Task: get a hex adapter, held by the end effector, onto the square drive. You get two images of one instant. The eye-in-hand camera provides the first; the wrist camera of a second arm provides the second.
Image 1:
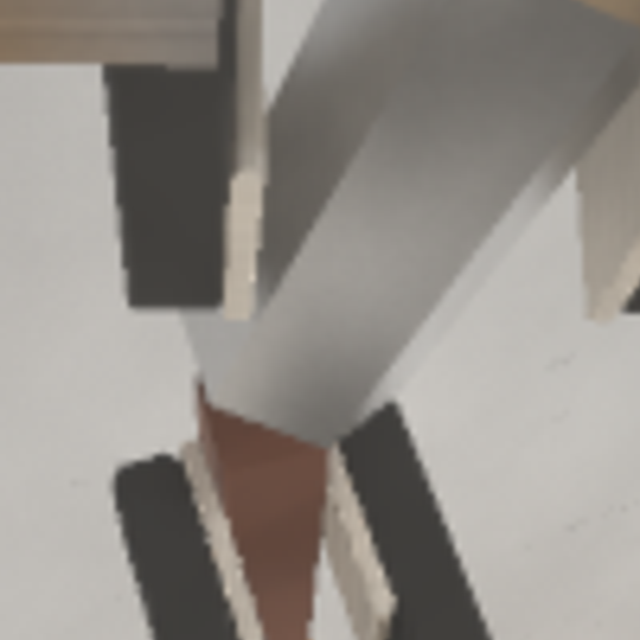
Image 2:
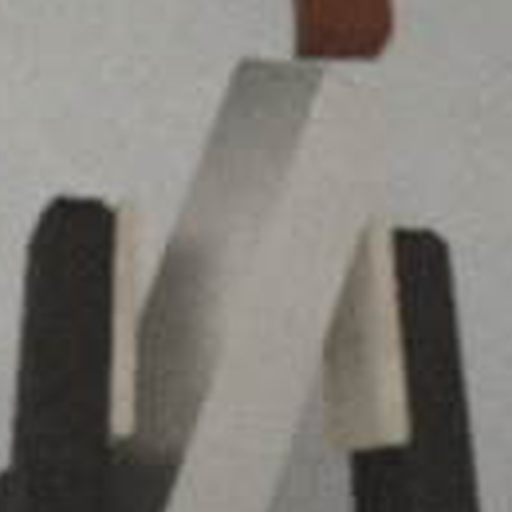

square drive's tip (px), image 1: (262, 409)
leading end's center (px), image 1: (289, 345)
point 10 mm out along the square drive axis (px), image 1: (263, 349)
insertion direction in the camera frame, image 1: [0.04, 0.39, 0.92]
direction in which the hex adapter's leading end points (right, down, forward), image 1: [-0.30, 0.47, 0.83]
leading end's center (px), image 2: (313, 96)
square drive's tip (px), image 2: (342, 45)
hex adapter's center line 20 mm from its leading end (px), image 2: (250, 270)
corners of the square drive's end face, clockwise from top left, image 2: (302, 28), (395, 28), (378, 60), (293, 60)
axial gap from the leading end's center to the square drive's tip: 5.0 mm
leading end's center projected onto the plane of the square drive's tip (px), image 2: (312, 53)
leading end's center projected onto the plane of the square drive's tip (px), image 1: (287, 375)
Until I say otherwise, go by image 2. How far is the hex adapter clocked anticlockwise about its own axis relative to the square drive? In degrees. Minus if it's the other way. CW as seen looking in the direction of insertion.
-0.2
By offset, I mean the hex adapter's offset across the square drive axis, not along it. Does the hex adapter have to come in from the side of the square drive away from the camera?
Yes
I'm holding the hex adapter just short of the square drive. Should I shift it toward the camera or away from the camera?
I should shift it toward the camera.
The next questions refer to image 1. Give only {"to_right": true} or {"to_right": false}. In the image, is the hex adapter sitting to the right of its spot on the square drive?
{"to_right": true}
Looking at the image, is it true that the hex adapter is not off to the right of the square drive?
No
